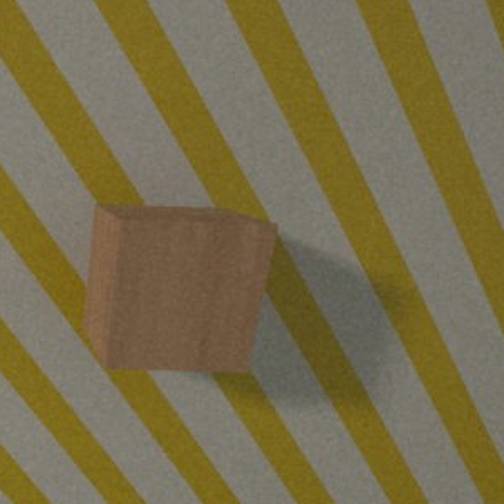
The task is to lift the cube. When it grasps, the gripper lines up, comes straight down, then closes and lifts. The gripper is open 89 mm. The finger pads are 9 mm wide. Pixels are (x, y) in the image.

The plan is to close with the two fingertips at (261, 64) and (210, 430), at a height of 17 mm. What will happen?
It's held firmly, and lifts cleanly.
